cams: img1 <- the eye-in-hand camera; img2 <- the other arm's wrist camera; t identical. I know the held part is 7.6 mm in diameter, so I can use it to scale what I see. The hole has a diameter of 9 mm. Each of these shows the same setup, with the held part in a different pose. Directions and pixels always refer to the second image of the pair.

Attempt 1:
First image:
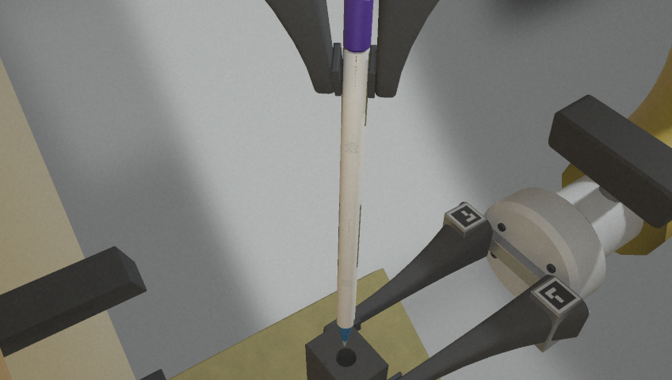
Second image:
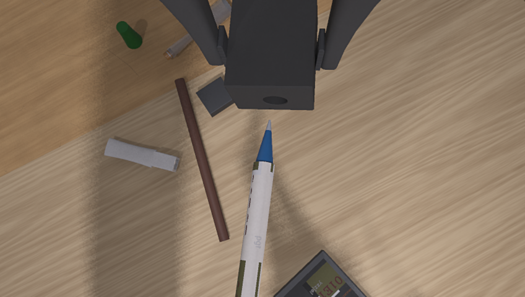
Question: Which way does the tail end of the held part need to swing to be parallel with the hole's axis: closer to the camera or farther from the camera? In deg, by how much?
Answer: farther, 2 degrees
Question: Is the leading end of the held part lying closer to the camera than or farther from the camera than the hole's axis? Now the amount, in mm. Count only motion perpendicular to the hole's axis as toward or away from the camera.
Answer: farther, 0.1 mm
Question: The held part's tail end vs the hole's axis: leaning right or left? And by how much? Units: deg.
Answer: left, 3 degrees
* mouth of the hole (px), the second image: (275, 100)
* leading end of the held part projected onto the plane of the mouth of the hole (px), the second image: (271, 100)

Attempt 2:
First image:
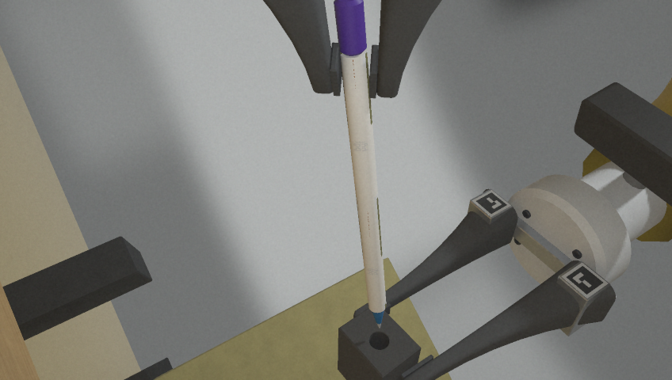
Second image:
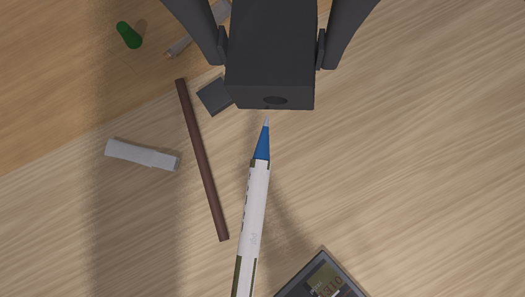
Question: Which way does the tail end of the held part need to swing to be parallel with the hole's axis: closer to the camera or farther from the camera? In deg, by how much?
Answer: closer, 6 degrees
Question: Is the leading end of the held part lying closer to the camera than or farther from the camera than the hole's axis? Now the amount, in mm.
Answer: closer, 1.3 mm
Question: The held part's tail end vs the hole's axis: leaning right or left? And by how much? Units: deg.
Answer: left, 4 degrees
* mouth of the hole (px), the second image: (275, 100)
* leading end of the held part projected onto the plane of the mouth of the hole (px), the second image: (268, 99)

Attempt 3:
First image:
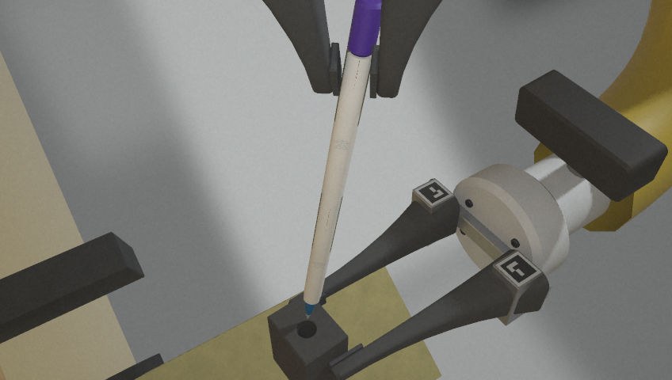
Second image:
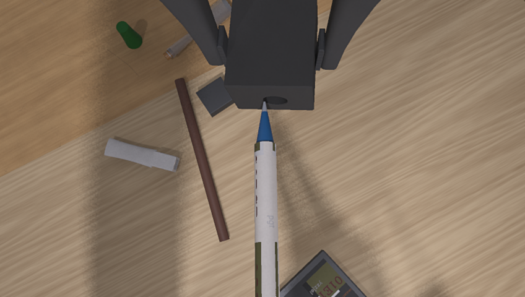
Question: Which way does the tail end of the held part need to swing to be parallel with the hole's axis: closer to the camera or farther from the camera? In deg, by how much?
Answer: farther, 7 degrees
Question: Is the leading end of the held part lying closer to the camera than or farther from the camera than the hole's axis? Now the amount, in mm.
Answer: closer, 2.5 mm
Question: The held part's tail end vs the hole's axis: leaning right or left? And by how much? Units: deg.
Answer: right, 5 degrees
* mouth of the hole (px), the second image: (275, 100)
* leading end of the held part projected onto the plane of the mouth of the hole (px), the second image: (264, 97)

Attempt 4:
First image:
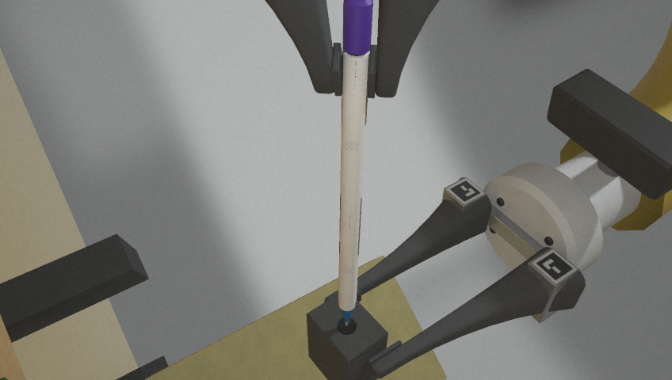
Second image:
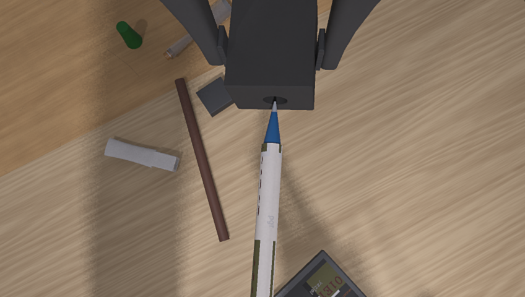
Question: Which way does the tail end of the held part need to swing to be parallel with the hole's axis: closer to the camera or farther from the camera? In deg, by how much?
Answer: 0 degrees
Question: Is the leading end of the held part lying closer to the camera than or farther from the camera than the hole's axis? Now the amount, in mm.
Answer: 0.0 mm
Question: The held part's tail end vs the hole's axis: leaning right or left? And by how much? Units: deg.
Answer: 0 degrees
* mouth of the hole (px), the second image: (275, 100)
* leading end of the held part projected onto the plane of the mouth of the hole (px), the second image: (275, 100)

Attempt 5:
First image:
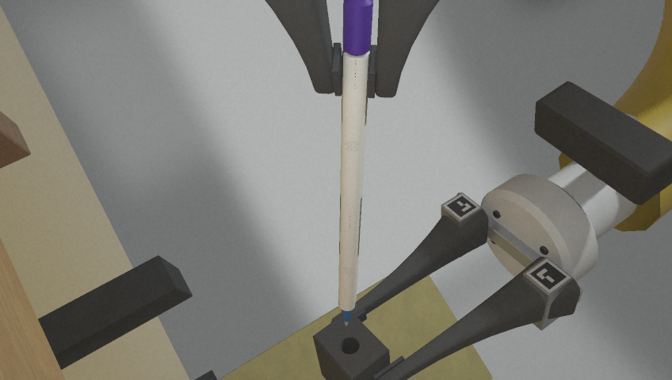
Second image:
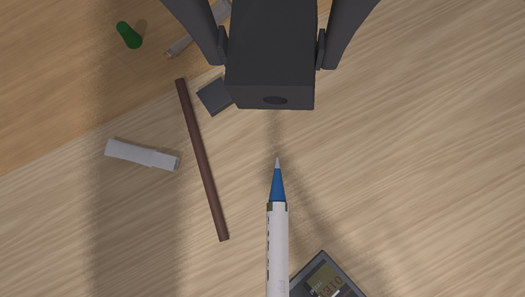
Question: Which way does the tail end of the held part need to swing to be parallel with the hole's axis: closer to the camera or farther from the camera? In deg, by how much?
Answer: farther, 5 degrees
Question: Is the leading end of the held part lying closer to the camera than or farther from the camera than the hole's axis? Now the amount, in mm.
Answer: farther, 1.1 mm
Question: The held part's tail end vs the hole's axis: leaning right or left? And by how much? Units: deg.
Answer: right, 3 degrees
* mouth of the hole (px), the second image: (275, 100)
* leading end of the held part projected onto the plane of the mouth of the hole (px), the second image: (281, 102)

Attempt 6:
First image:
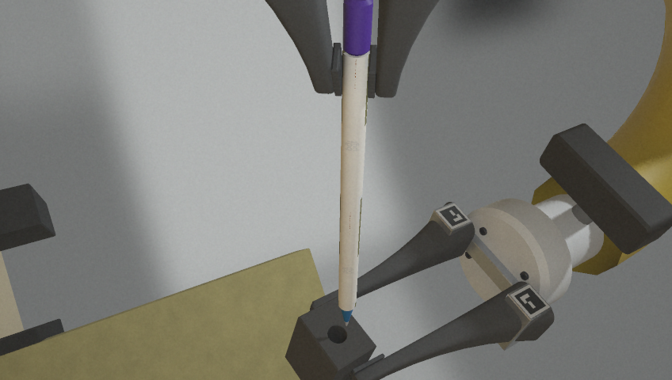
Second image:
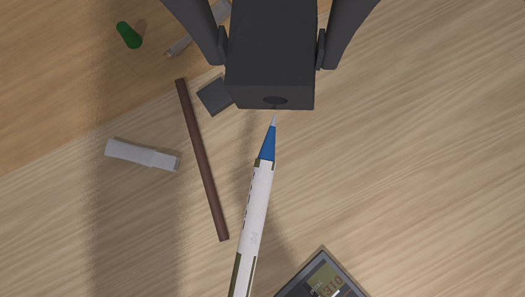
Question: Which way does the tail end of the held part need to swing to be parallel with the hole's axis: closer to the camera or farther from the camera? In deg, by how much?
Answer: closer, 11 degrees
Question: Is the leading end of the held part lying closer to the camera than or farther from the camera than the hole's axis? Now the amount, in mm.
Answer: closer, 3.0 mm
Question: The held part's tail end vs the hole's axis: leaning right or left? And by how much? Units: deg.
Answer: left, 7 degrees
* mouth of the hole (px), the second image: (275, 100)
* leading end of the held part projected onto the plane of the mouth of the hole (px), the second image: (276, 98)
